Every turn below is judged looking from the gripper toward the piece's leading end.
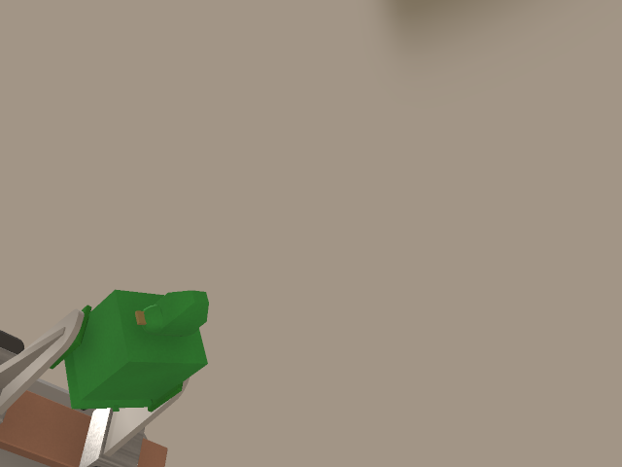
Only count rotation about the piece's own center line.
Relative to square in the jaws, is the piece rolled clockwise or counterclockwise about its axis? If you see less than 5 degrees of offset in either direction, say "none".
Clockwise
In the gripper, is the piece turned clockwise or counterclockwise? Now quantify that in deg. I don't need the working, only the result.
Clockwise, 24 degrees
